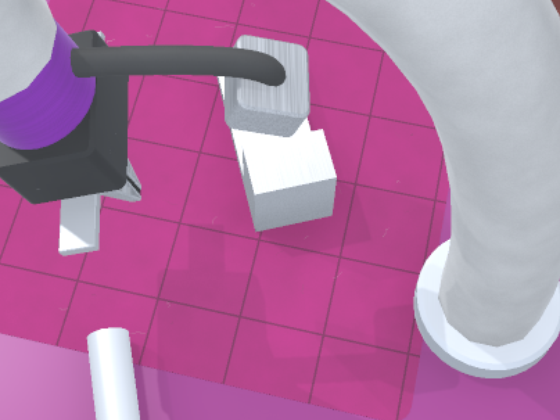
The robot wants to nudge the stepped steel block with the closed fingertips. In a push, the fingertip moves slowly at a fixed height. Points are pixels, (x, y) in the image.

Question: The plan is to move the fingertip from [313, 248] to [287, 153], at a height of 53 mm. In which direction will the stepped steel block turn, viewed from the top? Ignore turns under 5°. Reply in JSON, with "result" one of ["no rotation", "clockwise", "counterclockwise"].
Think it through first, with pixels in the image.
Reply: In the image, it goes mostly up.
The center of mass is at [280, 158]. Projected to the push's height, it's at [281, 135].
The push's line passes through the center of mass.
Pushing up, through the center of mass, slides it with almost no turn.
Answer: {"result": "no rotation"}
